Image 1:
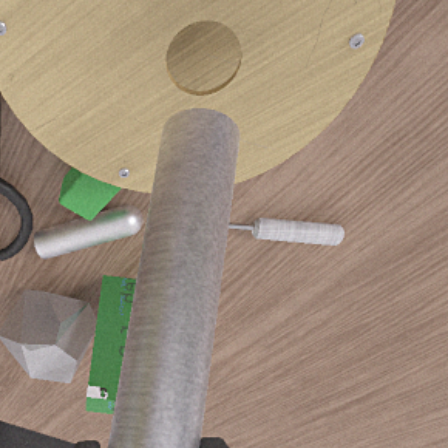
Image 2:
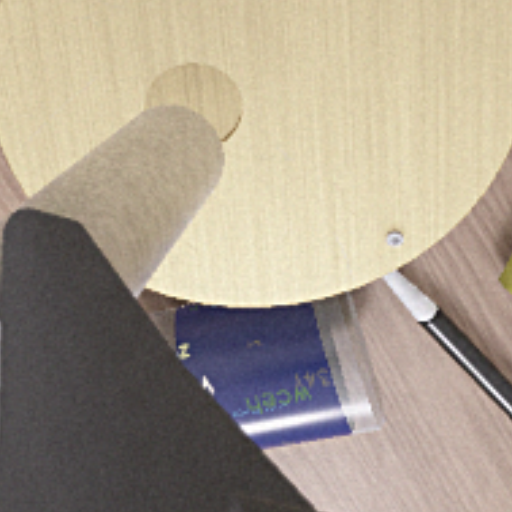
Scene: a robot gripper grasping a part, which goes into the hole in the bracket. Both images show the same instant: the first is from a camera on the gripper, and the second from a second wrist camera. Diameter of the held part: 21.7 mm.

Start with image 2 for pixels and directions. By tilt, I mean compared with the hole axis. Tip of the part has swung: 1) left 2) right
2
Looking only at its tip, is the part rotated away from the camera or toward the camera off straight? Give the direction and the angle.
Away from the camera, 12°
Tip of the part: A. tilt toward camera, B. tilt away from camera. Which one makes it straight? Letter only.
A
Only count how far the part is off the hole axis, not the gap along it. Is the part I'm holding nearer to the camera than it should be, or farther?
It's nearer than it should be.
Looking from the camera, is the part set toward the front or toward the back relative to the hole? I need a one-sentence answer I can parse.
It is set toward the front.
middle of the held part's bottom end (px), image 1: [200, 136]
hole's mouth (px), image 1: [203, 60]
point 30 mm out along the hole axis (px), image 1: [202, 121]
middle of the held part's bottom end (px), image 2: [170, 156]
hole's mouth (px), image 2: [192, 108]
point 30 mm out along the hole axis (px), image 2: [191, 168]
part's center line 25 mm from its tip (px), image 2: [138, 189]
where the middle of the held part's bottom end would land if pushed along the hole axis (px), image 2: [173, 99]
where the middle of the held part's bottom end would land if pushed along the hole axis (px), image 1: [201, 75]
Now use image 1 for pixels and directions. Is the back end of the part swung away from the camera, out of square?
Yes
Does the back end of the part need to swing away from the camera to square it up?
No
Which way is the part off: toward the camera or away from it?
Away from the camera, 5 mm.
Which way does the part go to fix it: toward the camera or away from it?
Toward the camera, 5 mm.
